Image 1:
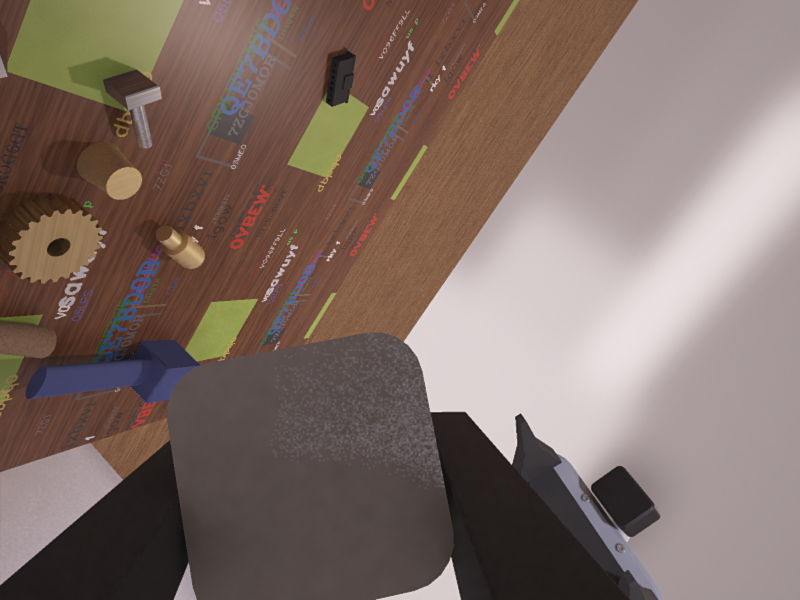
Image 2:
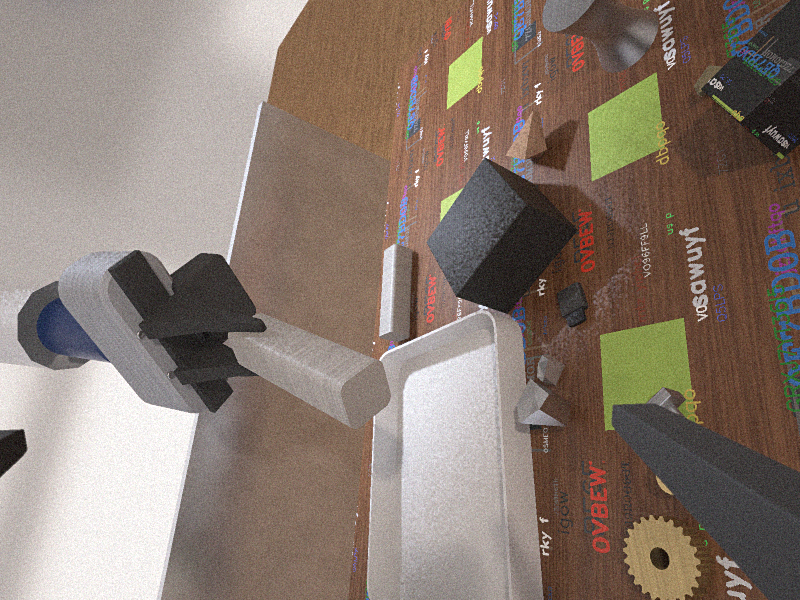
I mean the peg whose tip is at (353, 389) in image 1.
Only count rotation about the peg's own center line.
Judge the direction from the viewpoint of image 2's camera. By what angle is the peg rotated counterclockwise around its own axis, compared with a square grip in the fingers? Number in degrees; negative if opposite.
-9

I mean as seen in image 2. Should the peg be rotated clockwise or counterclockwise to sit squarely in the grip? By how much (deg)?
Counterclockwise, 9 degrees

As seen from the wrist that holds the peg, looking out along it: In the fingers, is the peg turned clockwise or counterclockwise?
Counterclockwise

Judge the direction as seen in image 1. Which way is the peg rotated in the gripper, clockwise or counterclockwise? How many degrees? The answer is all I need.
Counterclockwise, 9 degrees
